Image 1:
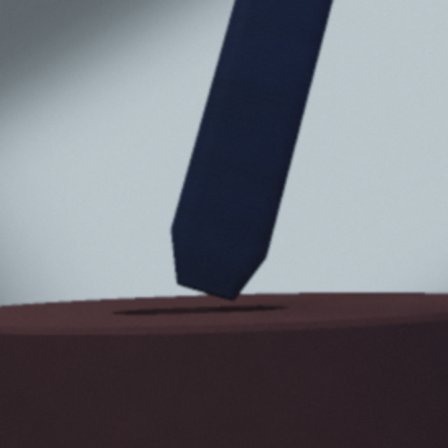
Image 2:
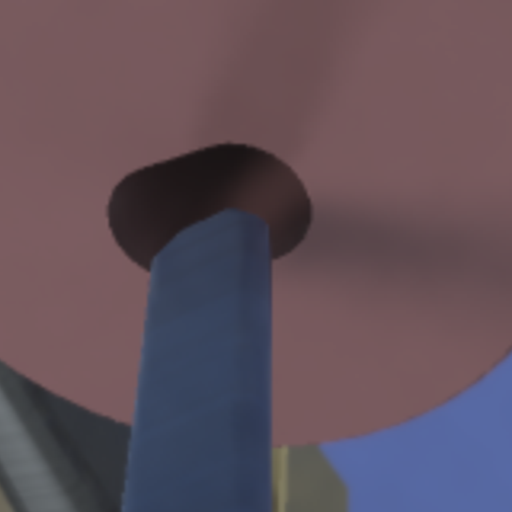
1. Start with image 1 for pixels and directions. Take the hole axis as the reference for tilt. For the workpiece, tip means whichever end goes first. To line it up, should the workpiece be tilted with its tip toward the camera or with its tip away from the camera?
Tilt it 10° with its tip away from the camera.
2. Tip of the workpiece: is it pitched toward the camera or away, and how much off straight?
Toward, 10°
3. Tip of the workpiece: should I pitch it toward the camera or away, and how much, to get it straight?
Away, 10°
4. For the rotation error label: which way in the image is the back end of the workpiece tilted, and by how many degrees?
Right, 17°
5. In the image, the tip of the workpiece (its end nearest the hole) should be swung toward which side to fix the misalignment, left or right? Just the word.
right
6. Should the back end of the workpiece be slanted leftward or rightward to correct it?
It should be slanted leftward.
